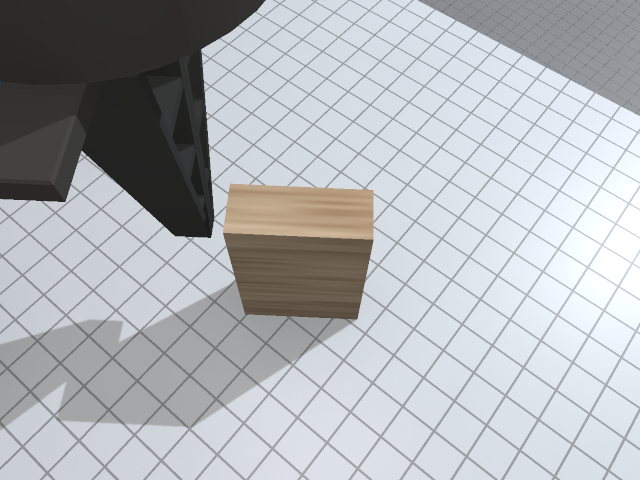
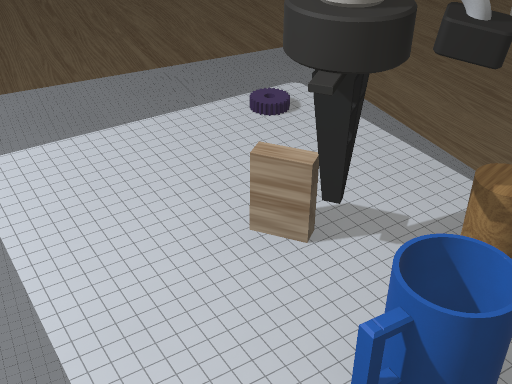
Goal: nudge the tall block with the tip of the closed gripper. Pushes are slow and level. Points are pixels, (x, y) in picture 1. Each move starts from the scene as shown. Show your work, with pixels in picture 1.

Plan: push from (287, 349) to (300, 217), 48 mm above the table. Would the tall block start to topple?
Center of mass: (301, 259)
The push is 48 mm up, and the edge of the base is 10 mm past the center of mass.
Tipping takes table friction over about 0.2, and most tables have more.
Answer: Yes.

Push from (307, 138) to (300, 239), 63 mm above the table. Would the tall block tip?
Center of mass: (301, 259)
The push is 63 mm up, and the edge of the base is 10 mm past the center of mass.
Tipping takes table friction over about 0.2, and most tables have more.
Answer: Yes.
